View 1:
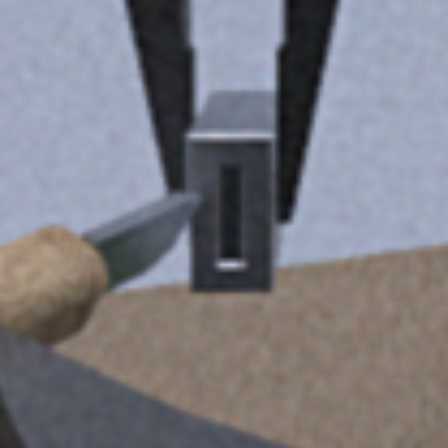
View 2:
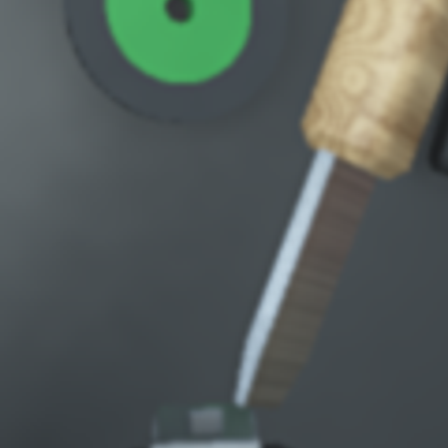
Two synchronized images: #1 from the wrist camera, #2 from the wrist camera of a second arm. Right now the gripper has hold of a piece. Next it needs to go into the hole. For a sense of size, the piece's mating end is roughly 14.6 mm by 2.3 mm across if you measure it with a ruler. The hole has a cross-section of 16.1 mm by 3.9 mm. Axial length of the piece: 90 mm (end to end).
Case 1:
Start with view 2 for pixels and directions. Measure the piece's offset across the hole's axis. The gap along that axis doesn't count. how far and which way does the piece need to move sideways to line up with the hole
7.3 mm left

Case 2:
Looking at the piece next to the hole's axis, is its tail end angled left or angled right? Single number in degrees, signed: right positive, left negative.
22.9

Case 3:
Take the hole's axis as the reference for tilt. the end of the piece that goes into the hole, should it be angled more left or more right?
right

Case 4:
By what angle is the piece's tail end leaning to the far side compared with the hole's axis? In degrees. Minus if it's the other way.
2.0

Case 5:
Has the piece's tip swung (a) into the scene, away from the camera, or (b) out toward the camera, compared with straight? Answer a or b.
b

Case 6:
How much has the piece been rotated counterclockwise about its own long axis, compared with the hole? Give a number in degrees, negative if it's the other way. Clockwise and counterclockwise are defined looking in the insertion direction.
-31.5

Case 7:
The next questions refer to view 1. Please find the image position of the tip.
[184, 222]

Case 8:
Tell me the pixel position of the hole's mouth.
[230, 215]

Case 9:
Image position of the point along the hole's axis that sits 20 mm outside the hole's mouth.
[222, 244]

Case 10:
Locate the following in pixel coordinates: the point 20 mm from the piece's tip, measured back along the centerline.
[121, 252]

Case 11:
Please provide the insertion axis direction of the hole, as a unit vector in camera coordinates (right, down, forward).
[0.15, -0.30, 0.94]

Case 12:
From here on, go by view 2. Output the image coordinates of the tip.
[257, 406]

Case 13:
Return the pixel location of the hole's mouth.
[204, 421]

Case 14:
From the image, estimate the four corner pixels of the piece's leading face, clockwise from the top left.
[235, 402], [271, 406], [278, 409], [242, 406]

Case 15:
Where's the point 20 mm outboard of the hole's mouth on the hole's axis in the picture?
[197, 274]

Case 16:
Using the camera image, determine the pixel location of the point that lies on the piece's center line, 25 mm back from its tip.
[322, 234]

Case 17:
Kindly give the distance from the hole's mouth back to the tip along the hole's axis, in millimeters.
1.7

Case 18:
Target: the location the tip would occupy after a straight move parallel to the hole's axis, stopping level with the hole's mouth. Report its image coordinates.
[258, 418]

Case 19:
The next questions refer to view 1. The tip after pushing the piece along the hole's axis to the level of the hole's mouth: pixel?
[185, 219]

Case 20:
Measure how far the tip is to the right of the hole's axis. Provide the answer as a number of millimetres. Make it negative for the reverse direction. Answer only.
-7.3

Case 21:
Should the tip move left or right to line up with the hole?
right
